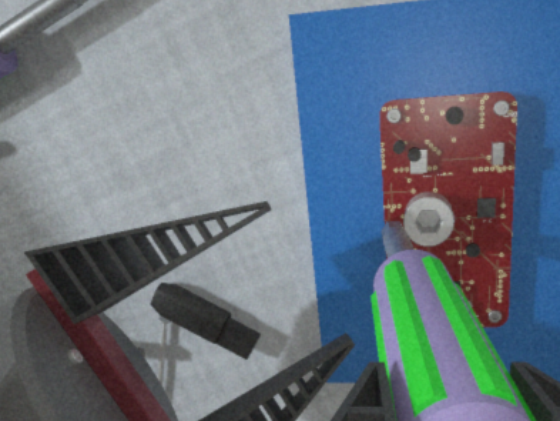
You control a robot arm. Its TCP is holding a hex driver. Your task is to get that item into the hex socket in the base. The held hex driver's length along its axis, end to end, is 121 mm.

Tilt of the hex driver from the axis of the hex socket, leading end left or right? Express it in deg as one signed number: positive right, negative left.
-9

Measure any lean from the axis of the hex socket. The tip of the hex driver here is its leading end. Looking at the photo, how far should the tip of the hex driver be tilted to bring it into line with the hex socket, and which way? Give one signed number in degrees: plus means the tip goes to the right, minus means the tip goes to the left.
9°

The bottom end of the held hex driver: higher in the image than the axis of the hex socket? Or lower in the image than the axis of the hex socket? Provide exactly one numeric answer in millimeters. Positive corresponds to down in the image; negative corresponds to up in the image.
2

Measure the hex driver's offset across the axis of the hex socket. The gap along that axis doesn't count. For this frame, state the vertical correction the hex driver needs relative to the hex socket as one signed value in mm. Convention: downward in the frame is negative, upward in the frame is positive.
+2 mm

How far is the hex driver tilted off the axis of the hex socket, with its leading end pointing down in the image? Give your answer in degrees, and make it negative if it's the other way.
-1

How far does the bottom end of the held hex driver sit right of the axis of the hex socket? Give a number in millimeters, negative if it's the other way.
-13

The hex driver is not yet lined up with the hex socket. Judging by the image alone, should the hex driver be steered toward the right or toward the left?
Toward the right

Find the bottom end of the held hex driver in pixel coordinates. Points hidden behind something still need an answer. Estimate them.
(393, 230)

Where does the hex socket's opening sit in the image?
(428, 222)

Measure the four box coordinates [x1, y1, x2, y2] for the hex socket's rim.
[416, 211, 441, 233]

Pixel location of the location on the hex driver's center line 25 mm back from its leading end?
(400, 252)

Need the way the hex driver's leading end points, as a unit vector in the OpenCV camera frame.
[0.00, -0.37, 0.93]

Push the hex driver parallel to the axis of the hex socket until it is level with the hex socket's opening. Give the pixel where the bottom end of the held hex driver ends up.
(393, 226)

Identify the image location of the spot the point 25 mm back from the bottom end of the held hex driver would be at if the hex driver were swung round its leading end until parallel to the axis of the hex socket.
(388, 251)
